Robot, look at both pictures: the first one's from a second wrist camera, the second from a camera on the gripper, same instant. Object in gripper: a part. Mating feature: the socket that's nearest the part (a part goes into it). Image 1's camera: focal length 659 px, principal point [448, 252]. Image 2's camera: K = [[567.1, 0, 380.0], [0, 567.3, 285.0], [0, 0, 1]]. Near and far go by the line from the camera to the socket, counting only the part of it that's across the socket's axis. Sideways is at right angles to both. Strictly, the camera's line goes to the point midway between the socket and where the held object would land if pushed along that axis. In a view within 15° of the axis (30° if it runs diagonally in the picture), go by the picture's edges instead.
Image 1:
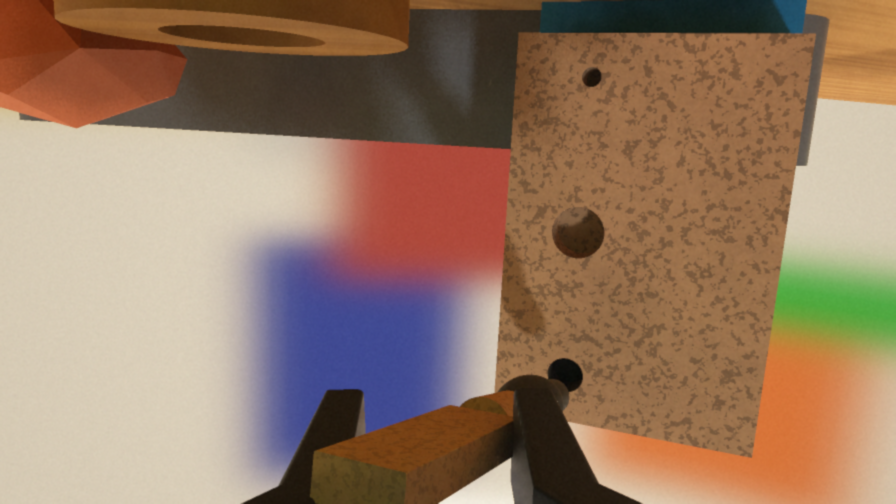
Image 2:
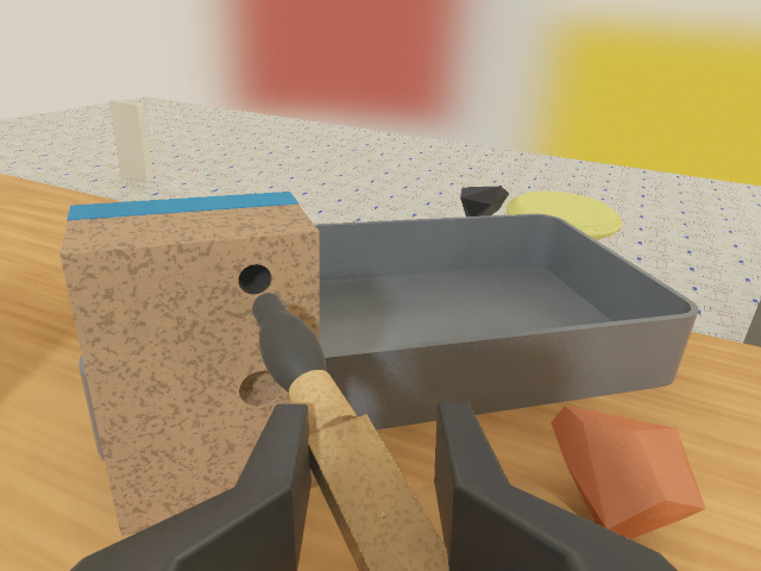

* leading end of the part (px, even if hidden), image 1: [554, 395]
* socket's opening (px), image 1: [565, 375]
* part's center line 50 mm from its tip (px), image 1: [423, 456]
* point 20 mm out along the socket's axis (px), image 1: [543, 415]
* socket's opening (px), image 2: [255, 279]
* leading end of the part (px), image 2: [265, 303]
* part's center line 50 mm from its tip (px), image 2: [385, 528]
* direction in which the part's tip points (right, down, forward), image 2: [-0.46, -0.59, 0.66]
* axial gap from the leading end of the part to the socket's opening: 10.7 mm
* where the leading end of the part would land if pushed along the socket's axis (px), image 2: [255, 279]
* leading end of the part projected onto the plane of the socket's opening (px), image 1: [564, 375]
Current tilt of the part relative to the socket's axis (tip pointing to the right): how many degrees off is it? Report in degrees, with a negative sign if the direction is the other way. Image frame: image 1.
11.0
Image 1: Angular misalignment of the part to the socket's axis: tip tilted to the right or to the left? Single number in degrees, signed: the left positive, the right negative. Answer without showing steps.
-11.0
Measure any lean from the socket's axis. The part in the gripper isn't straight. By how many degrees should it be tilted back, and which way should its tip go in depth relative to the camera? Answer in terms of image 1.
8.8°, tip toward the camera
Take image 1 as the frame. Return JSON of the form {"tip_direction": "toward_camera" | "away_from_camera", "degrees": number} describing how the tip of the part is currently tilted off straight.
{"tip_direction": "away_from_camera", "degrees": 8.8}
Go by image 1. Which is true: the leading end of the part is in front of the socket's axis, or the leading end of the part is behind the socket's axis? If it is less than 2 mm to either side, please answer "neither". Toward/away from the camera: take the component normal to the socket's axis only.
neither
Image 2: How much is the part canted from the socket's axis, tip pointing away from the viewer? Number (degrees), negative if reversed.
-13.7
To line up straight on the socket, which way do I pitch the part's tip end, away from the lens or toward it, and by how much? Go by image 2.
Away from the lens, 13.7°
